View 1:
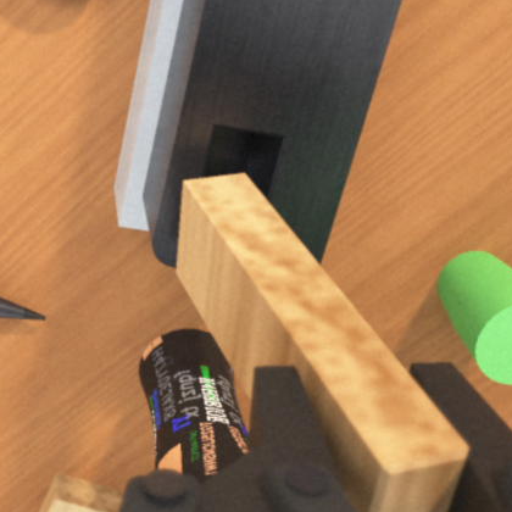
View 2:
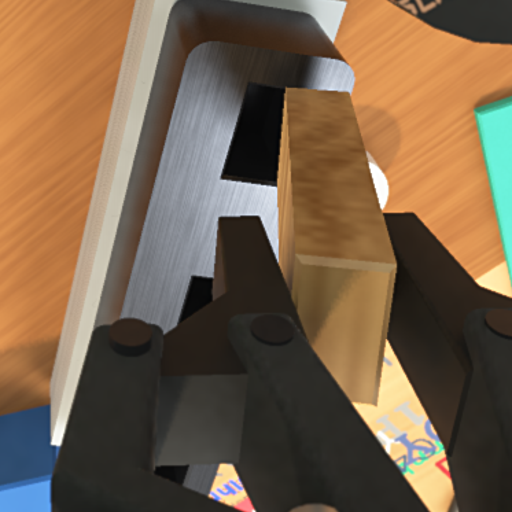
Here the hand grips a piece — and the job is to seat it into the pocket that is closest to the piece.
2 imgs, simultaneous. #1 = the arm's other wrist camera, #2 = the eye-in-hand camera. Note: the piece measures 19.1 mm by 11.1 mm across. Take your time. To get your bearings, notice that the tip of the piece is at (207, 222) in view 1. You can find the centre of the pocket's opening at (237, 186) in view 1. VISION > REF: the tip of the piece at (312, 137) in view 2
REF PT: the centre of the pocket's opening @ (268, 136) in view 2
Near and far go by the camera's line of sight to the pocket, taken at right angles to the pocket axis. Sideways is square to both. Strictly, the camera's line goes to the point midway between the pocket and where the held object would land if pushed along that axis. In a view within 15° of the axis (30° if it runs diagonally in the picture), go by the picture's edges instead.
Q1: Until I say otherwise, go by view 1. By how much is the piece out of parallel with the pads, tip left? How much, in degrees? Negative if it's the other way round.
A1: 14

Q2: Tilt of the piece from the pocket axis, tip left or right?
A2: Left

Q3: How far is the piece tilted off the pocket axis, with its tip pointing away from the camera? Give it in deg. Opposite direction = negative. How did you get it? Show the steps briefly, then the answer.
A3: Tip at (207, 222)
50 mm back along its center line: (341, 416)
If it were straight, that would be at (261, 378)
The difference has a component of 71.4 px away from the camera
At about 6.29 px/mm, that's 71.4 / 6.29 = 11.4 mm
Its tail end leans asin(11.4 / 50) = 13° that way, so its tip points towards the camera
Answer: -13

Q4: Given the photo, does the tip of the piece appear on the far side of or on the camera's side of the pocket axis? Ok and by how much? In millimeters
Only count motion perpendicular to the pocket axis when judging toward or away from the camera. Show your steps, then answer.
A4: View 1: tip at (207, 222), pocket at (237, 186)
View 2: tip at (312, 137), pocket at (268, 136)
Let g be the gap along the axis, d the offset away from view 1's camera, and s the offset to the right in view 1
s ≈ -7.1 mm
In view 1 it looks 3.6 mm out along the axis: 0.4 g + 0.92 d + 0.05 s = 3.6
In view 2 it looks 3.4 mm out along the axis: 0.53 g - 0.85 d - 0.05 s = 3.4
Solving: g = 7.4 mm, d = 1.1 mm
Answer: Far side, 1.1 mm

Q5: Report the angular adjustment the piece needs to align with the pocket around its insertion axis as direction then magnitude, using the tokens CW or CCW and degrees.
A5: CW 10

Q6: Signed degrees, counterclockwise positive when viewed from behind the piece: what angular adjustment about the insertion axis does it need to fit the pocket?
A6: -10
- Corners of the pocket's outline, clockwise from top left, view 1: (216, 128), (284, 139), (256, 241), (192, 232)
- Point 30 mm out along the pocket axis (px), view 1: (269, 258)
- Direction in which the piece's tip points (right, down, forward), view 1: [-0.26, -0.55, 0.80]
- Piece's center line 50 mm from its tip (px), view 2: (328, 264)
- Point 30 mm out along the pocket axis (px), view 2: (308, 225)
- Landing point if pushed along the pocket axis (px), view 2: (301, 119)
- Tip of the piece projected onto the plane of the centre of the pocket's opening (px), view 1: (202, 206)

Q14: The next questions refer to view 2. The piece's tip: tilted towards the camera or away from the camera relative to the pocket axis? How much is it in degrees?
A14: Away, 14 deg

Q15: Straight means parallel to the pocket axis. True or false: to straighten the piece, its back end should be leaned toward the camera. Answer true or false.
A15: false
